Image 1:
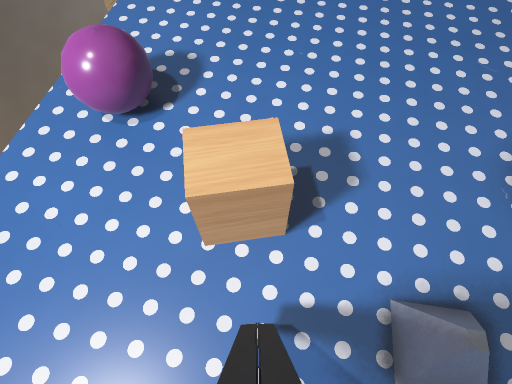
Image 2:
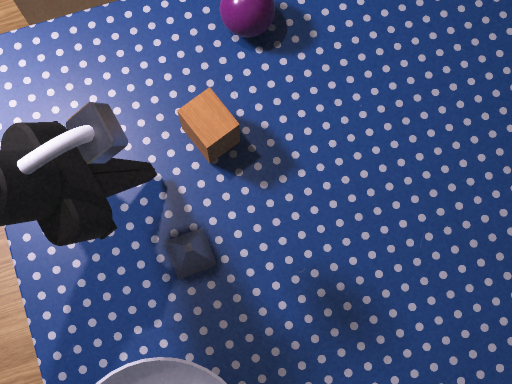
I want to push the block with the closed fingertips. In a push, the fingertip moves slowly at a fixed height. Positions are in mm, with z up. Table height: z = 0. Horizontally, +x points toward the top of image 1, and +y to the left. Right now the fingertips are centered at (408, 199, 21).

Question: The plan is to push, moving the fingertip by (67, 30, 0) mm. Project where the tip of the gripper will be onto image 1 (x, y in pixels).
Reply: (205, 210)

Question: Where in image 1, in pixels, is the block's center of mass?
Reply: (238, 186)

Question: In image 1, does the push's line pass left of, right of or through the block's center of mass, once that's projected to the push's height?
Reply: Left of it

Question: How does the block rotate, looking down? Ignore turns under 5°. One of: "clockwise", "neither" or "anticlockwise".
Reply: clockwise
